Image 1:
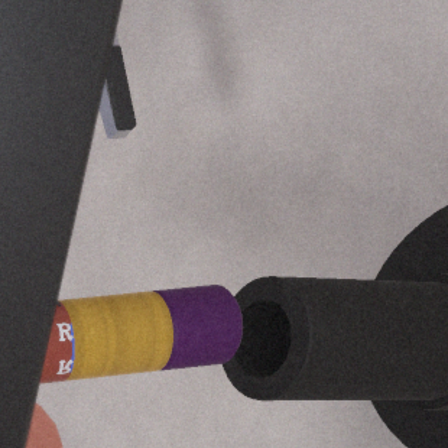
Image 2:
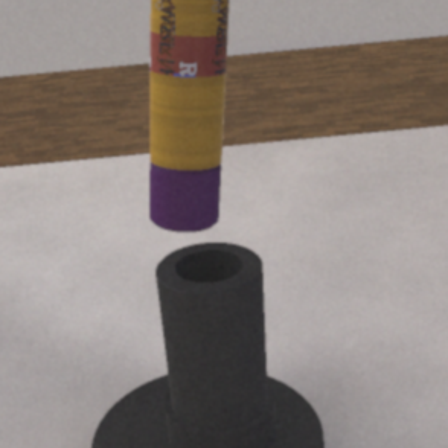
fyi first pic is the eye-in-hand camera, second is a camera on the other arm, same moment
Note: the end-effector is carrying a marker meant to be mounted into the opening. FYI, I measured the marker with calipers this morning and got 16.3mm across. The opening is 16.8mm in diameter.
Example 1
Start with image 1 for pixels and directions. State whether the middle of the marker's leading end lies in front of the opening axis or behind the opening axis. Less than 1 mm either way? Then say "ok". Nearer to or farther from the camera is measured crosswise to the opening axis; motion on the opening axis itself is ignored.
in front
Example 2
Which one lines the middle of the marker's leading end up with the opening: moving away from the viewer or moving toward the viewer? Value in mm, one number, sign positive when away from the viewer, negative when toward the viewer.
+4
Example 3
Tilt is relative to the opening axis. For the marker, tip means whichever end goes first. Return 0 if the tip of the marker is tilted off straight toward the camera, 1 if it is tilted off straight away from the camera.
0
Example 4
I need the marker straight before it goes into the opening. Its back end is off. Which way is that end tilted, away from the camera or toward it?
Away from the camera.
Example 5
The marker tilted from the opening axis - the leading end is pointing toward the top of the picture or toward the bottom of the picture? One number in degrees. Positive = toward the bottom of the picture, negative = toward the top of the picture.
-7
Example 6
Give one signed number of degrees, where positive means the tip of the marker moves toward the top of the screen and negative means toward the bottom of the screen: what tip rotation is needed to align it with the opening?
-7
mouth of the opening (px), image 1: (260, 338)
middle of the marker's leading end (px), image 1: (220, 324)
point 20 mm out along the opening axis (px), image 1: (176, 337)
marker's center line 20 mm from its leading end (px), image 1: (126, 333)
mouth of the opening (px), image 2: (208, 265)
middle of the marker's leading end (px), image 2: (184, 221)
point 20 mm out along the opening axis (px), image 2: (202, 190)
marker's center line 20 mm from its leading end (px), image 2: (186, 136)
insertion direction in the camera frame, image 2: [0.08, 0.85, 0.52]
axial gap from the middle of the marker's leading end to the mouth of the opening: 13 mm
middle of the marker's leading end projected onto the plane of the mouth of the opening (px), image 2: (188, 270)
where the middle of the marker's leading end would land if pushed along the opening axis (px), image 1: (276, 325)
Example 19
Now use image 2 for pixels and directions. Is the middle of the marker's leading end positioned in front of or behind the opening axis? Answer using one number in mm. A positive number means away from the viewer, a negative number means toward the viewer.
-1
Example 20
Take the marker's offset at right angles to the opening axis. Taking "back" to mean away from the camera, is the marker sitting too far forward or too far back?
too far forward
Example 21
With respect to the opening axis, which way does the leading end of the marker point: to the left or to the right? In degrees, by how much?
7° left
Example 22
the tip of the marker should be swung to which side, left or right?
right
